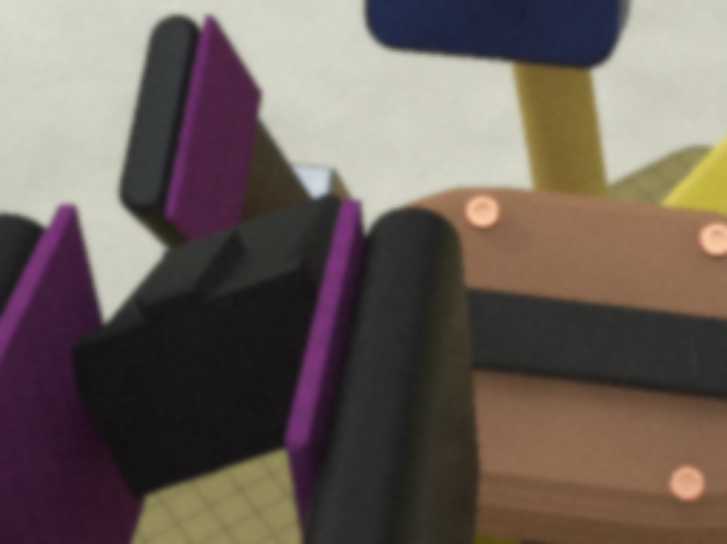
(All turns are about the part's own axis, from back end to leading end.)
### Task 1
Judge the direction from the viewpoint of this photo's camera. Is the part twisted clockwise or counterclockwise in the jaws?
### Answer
counterclockwise
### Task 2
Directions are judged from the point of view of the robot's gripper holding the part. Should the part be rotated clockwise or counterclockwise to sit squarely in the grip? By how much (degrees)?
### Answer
19.2° clockwise
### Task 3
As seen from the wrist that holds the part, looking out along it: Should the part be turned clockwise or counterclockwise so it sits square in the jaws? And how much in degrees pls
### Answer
19.2° clockwise
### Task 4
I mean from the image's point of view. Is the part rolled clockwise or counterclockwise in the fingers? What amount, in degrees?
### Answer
19.2° counterclockwise
